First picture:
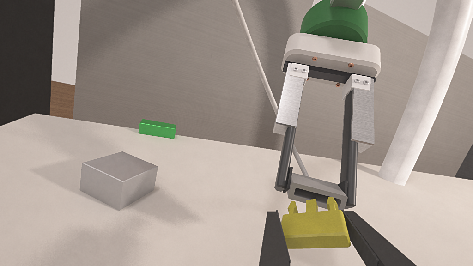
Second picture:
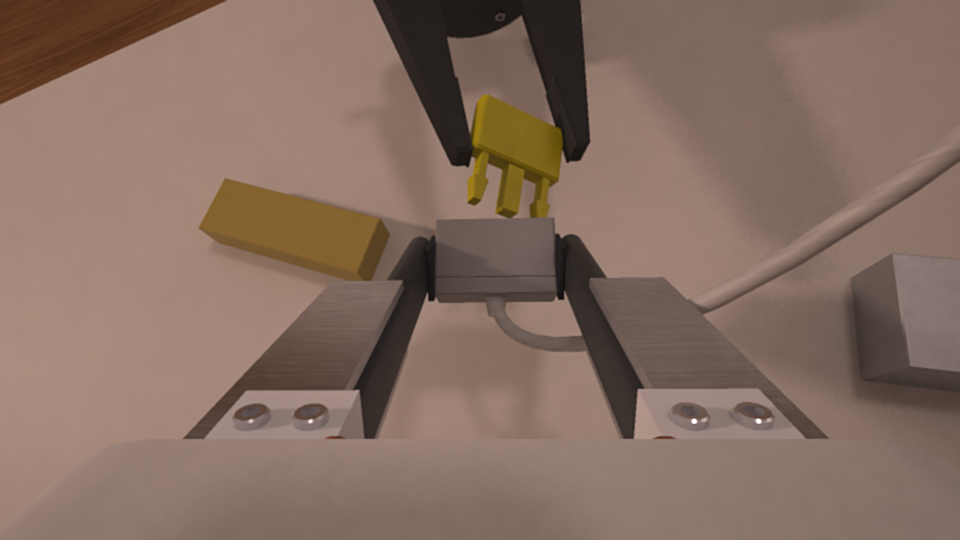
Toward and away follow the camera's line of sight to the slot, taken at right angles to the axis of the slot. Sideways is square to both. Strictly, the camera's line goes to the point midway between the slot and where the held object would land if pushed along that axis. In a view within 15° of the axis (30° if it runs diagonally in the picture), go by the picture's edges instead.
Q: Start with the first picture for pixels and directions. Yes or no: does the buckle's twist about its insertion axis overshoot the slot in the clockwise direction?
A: No
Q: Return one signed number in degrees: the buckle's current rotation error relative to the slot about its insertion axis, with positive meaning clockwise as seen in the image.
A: -28.4
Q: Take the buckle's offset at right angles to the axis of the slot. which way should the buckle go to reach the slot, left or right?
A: right
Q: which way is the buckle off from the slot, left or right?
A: left
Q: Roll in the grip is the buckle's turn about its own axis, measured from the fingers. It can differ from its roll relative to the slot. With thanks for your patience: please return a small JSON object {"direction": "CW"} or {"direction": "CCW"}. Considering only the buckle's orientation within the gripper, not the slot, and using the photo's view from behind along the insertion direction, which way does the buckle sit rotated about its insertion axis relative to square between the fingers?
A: {"direction": "CCW"}
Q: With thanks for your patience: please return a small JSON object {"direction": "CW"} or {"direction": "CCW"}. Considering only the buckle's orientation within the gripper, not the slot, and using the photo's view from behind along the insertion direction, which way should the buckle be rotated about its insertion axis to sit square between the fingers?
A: {"direction": "CW"}
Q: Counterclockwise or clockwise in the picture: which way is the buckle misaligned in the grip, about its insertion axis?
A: counterclockwise
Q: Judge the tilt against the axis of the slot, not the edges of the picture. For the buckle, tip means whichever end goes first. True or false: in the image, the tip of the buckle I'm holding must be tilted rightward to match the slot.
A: False
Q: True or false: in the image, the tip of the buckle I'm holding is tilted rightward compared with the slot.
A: True
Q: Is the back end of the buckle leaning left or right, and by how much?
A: Left, 10.7°
